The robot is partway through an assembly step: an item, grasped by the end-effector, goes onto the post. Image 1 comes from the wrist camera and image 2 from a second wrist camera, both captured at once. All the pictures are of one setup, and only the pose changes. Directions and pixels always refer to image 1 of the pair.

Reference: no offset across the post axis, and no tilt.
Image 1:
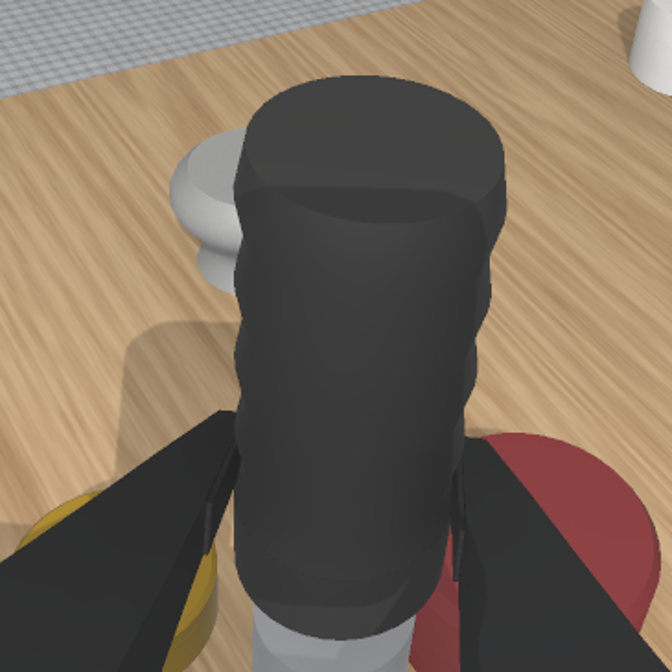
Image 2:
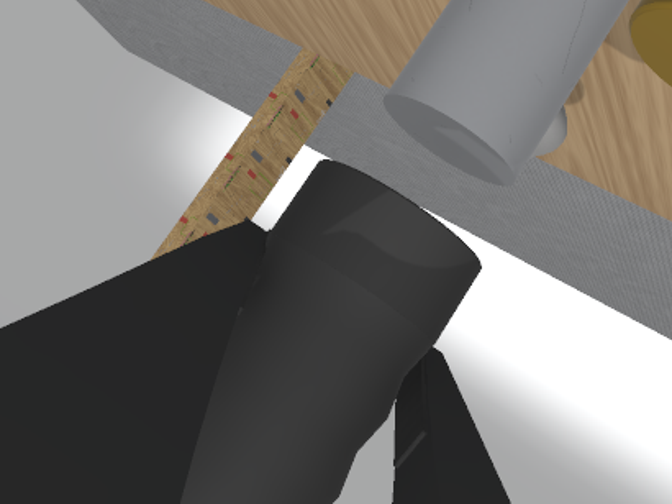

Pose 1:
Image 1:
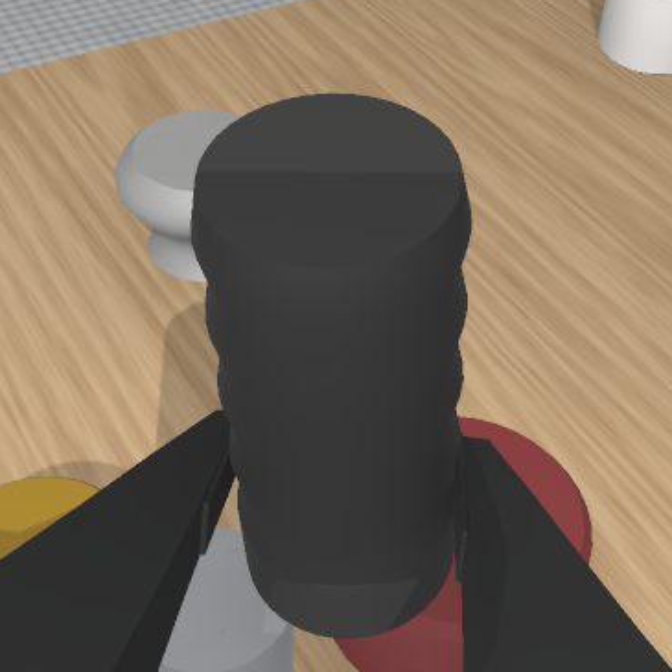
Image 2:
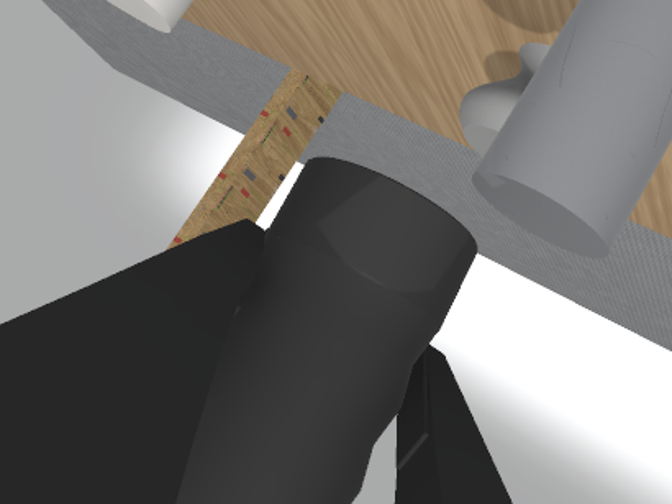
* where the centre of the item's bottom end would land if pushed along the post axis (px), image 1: [348, 587]
